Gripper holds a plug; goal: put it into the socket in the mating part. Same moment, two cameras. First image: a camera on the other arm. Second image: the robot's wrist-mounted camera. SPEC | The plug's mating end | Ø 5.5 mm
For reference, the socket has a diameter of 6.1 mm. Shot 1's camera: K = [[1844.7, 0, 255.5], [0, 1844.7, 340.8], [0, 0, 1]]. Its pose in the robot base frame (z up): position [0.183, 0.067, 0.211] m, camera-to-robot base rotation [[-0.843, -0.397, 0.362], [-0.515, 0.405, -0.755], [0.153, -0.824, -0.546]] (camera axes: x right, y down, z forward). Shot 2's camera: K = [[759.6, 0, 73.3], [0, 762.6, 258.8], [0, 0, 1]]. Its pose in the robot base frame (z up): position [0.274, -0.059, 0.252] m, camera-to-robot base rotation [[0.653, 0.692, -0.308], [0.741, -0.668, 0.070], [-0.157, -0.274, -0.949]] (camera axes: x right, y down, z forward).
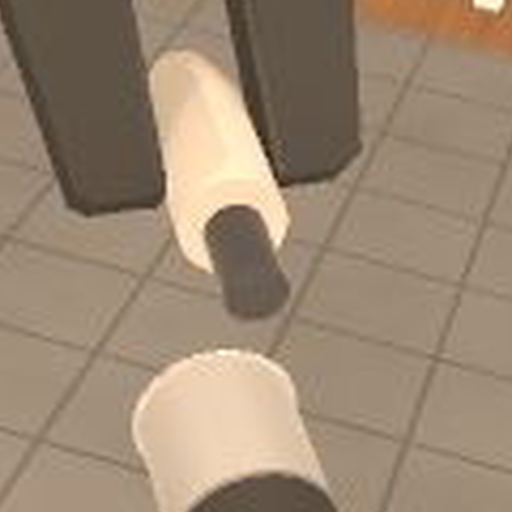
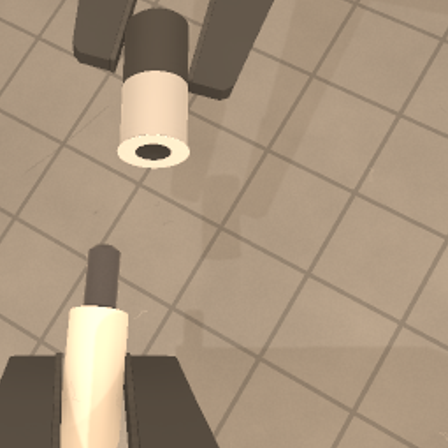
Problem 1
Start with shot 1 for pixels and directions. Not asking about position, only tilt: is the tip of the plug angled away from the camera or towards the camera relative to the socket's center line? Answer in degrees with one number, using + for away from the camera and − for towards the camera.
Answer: -2
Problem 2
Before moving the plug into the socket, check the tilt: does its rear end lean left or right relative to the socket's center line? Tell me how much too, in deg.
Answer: right, 2°
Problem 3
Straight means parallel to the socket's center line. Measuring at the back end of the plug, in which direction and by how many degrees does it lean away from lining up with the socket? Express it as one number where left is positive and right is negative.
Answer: -2°
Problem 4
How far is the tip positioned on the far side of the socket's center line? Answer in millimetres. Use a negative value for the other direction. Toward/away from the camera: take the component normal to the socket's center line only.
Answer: 4.8
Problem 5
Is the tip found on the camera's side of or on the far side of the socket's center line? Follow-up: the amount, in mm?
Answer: far side, 4.8 mm
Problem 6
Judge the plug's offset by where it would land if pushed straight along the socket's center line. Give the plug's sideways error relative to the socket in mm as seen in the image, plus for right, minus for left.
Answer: +6.1 mm
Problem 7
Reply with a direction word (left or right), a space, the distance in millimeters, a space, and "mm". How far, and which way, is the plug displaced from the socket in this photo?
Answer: right 6.1 mm
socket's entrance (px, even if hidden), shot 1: (215,417)
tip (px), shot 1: (259,301)
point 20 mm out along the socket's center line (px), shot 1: (160,256)
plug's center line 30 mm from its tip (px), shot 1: (193,115)
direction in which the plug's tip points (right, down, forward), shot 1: [0.20, 0.59, -0.78]
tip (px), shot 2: (104,247)
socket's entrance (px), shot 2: (153,152)
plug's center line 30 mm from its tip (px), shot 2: (88,435)
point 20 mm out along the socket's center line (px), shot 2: (150,266)
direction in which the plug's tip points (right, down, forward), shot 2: [0.10, -0.95, 0.29]
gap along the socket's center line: 16.3 mm
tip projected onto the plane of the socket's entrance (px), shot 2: (109,157)
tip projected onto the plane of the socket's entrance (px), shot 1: (311,433)
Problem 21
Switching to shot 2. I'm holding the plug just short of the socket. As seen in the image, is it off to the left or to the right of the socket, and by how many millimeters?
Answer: To the left, 7.4 mm
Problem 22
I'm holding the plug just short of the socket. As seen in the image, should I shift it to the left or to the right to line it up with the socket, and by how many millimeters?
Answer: To the right, 7.4 mm
